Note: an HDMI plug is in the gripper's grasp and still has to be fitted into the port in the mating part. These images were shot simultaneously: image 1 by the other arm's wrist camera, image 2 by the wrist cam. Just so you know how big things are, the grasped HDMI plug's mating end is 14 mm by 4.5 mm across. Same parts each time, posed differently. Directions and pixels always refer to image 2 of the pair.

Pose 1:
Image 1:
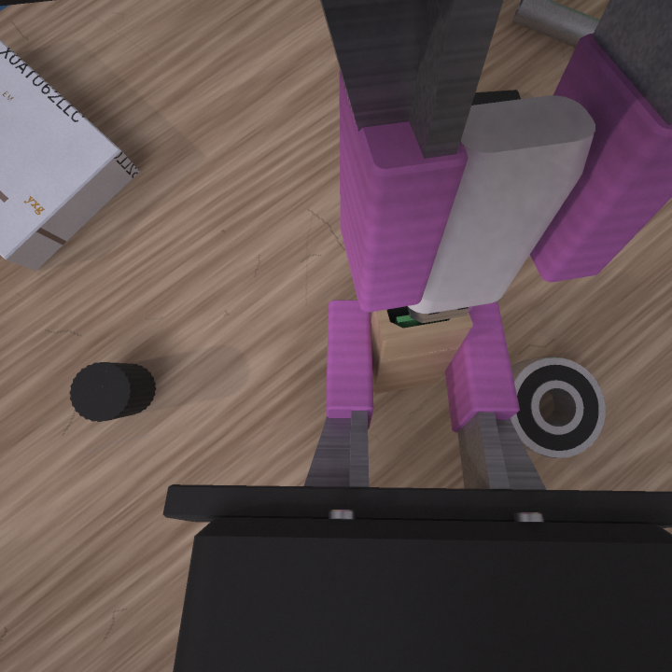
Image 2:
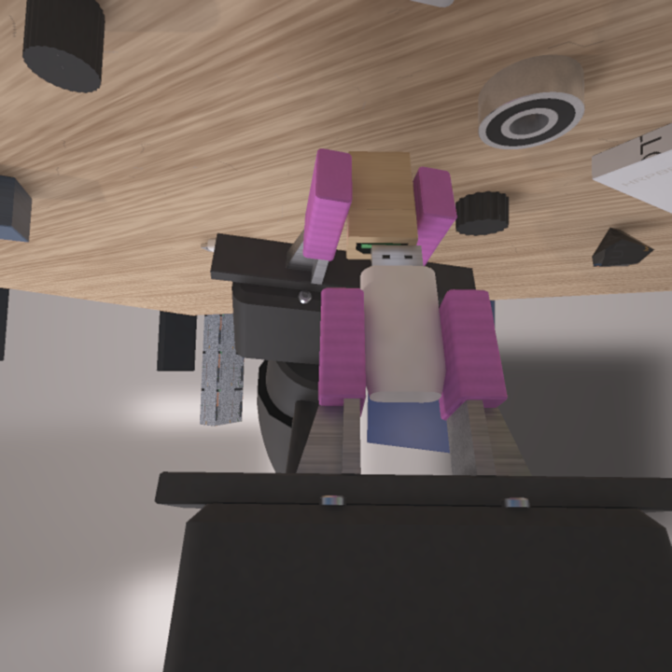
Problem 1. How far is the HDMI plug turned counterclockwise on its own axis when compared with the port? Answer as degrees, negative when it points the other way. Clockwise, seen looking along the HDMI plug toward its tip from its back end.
0
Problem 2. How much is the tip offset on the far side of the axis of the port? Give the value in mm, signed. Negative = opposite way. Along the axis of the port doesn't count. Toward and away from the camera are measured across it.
0.8
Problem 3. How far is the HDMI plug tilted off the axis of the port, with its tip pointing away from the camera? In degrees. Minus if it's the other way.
0
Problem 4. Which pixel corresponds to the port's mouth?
(381, 248)
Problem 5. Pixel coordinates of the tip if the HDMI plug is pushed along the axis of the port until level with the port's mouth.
(395, 249)

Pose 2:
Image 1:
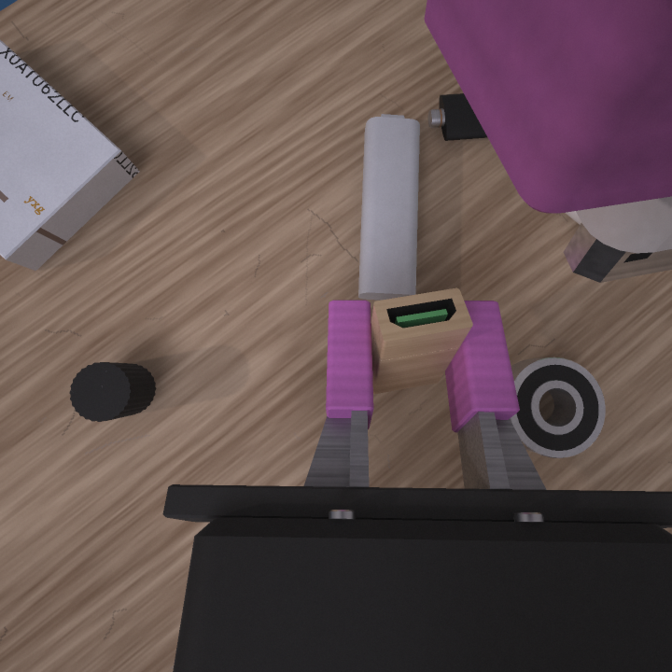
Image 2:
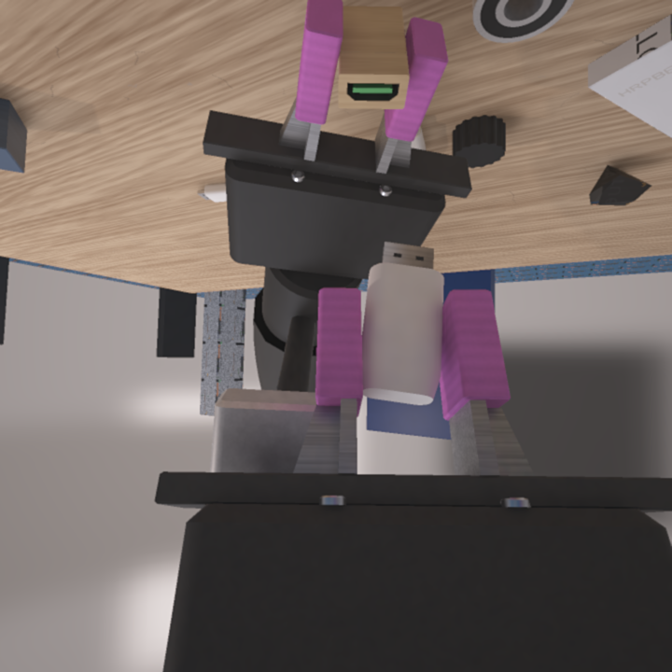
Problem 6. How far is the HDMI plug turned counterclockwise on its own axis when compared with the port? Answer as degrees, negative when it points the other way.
-3
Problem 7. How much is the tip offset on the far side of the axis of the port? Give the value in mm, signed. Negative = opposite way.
20.7
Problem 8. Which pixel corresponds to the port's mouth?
(372, 92)
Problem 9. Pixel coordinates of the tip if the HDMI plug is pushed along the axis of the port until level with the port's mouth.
(399, 149)

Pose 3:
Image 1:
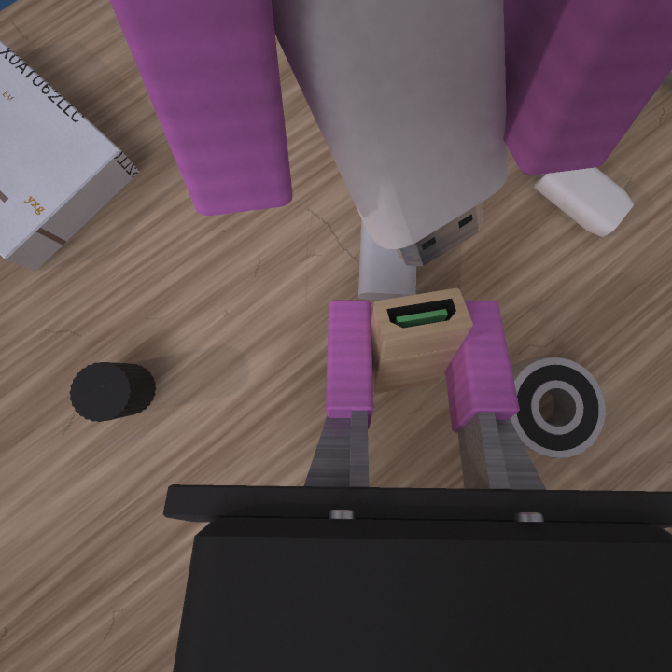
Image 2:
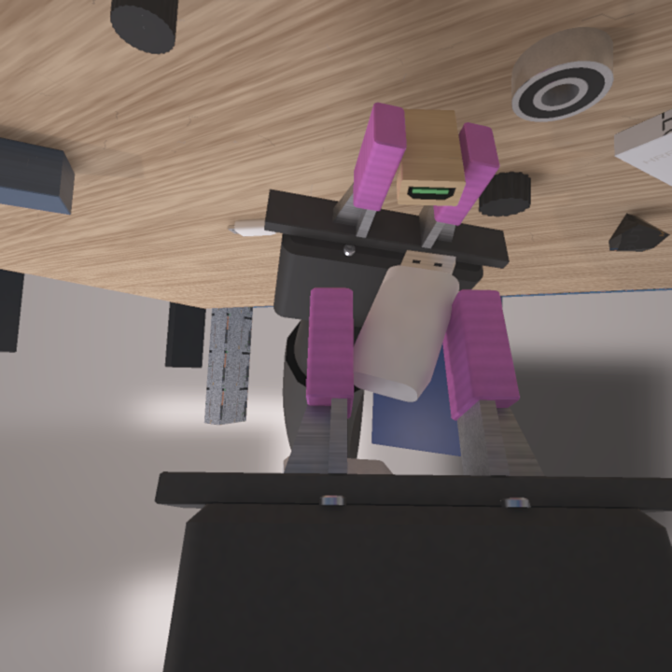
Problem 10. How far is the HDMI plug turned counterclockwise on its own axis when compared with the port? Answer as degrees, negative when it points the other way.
13
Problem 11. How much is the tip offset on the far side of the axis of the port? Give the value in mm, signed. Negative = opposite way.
0.5
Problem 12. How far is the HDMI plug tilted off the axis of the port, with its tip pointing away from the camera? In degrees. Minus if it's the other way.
11
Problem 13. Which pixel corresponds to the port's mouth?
(430, 193)
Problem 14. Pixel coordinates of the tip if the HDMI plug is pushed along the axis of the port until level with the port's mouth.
(425, 195)
